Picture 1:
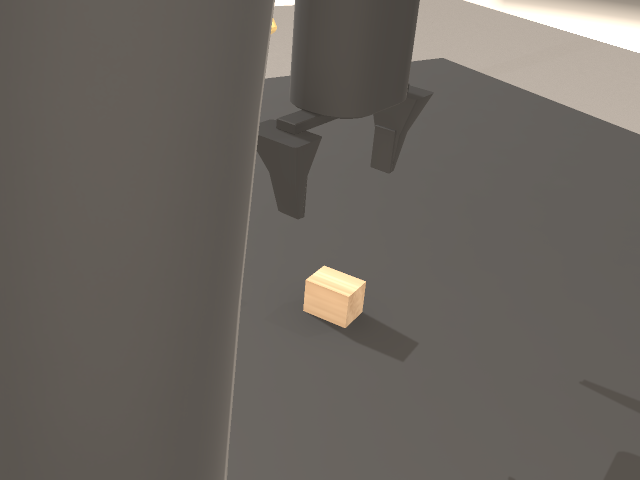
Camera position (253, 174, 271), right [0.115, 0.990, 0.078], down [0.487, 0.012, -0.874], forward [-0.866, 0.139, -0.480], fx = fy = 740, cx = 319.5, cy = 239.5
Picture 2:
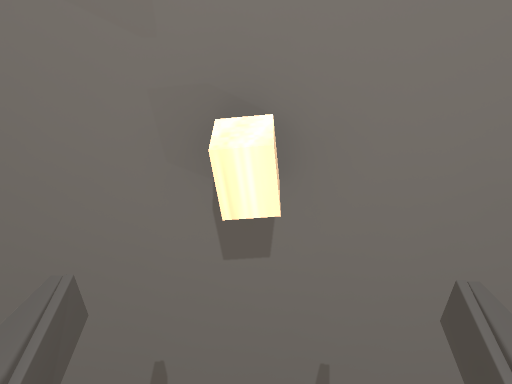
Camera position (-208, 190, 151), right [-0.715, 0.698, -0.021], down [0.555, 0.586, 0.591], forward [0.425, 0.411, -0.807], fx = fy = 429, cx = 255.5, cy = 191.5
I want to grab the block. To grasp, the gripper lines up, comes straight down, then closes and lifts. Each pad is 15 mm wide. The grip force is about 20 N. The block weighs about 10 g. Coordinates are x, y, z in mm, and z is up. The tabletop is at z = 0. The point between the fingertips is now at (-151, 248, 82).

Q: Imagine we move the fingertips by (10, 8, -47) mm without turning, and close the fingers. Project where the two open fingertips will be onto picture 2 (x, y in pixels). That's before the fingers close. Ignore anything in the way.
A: (132, 212) and (385, 215)

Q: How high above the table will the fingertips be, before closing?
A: 35 mm

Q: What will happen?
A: The fingers miss it, and close on air.
